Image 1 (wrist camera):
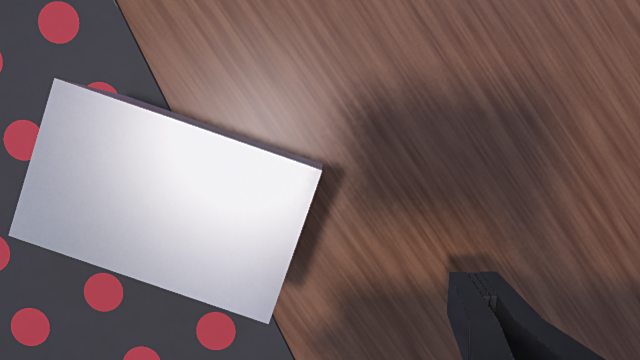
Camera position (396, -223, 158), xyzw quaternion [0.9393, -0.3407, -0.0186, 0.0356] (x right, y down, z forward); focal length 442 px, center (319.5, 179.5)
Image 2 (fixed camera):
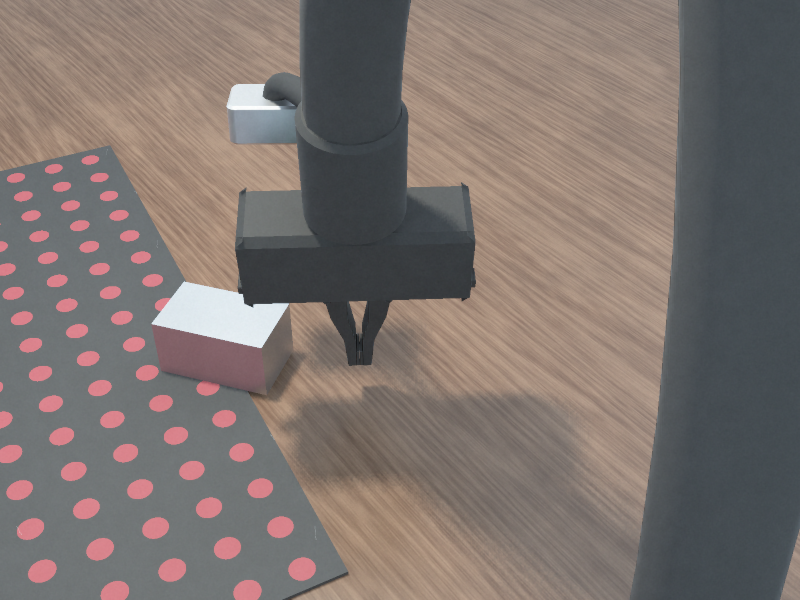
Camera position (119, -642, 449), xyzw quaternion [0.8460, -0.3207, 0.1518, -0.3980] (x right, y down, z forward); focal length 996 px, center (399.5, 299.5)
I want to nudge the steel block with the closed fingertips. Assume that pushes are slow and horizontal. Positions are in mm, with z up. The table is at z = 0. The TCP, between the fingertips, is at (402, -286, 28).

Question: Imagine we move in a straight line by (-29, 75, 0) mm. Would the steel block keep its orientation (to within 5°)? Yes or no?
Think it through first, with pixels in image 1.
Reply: The push goes from (471, 293) to (236, 164).
In image 1, it goes mostly left.
The center of mass is at (186, 195). Projected to the push's height, it's at (178, 197).
The push's line passes above the center of mass.
Pushing left, above the center of mass, turns it counterclockwise.
Answer: No
